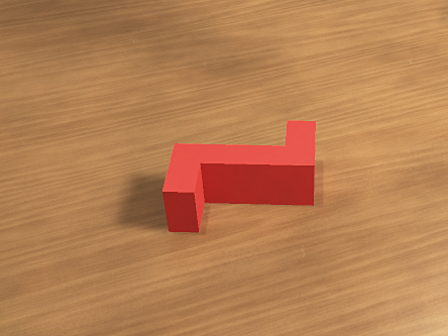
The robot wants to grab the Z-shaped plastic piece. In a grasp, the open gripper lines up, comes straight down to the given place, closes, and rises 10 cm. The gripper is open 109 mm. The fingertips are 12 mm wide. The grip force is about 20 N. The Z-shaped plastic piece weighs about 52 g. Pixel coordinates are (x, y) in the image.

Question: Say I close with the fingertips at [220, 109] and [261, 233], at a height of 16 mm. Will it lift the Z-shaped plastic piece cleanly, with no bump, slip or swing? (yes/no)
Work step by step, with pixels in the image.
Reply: Way in: clear.
The fingers overlap it by 12 mm from their tips.
Width at the pads: 19 mm
Once gripped, the pads press on it head-on.
Weight: about 52 g
Center of mass: [244, 174], 2 mm horizontally from the middle of where it's gripped
The pads can hold that.
Answer: yes
